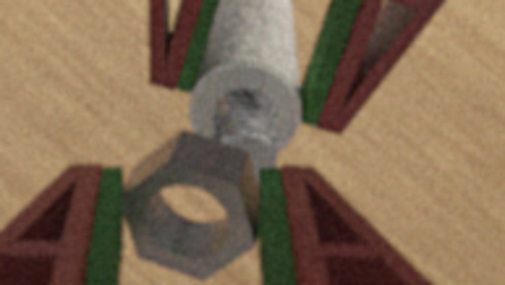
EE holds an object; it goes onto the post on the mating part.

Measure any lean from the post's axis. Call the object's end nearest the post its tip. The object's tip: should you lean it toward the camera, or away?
away
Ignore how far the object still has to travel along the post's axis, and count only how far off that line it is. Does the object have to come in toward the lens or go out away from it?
out
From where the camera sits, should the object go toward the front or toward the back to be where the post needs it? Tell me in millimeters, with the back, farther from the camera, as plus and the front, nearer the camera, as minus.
+3.1 mm
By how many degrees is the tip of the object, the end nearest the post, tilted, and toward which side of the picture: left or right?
10° to the right
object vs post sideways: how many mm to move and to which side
4.9 mm, right
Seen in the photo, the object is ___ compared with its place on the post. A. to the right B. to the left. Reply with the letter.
B
